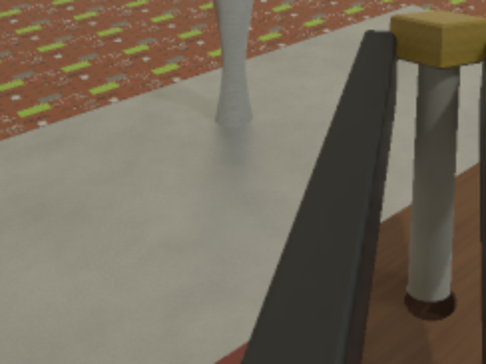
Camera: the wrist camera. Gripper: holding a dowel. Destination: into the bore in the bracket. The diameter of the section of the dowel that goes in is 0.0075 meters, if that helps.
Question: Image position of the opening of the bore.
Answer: (430, 300)
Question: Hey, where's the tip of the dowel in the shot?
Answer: (428, 290)
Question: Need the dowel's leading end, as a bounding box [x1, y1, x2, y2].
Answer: [407, 280, 450, 301]
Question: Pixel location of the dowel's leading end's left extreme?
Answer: (407, 289)
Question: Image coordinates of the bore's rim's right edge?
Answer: (455, 302)
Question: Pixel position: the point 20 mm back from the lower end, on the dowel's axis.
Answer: (434, 176)
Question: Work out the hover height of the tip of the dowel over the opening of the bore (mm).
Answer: 1 mm
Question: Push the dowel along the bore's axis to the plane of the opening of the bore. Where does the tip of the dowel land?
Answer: (428, 295)
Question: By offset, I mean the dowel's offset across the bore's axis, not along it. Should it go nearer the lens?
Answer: Yes
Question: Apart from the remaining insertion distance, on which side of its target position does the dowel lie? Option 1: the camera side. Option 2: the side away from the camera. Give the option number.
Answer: 2
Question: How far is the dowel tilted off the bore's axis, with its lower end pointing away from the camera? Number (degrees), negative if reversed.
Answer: -14
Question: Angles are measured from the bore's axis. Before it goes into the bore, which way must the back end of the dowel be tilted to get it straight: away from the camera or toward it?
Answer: The back end must be tilted 14° toward the camera.
